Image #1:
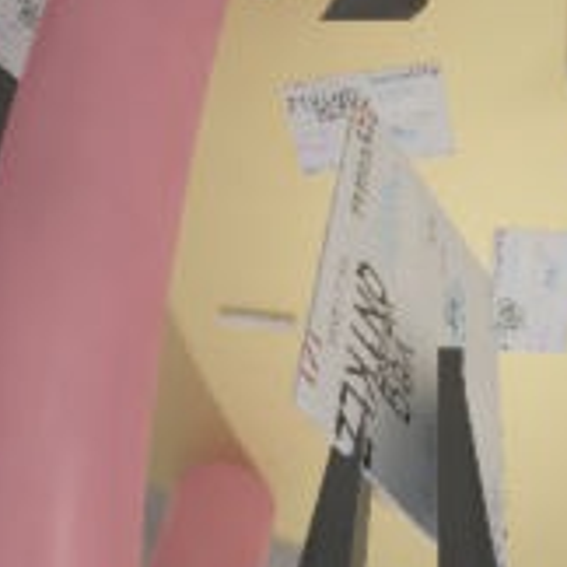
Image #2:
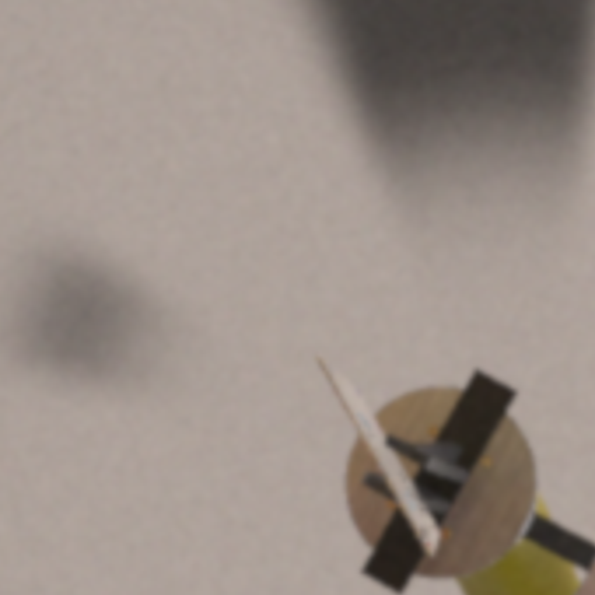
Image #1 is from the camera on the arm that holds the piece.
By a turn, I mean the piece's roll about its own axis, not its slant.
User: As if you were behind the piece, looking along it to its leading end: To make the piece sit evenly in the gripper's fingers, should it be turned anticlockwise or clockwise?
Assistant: clockwise
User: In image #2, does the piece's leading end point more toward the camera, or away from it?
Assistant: toward
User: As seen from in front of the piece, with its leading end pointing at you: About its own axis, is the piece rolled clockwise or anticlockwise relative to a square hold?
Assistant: clockwise
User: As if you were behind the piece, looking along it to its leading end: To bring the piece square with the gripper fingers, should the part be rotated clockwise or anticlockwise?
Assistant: clockwise
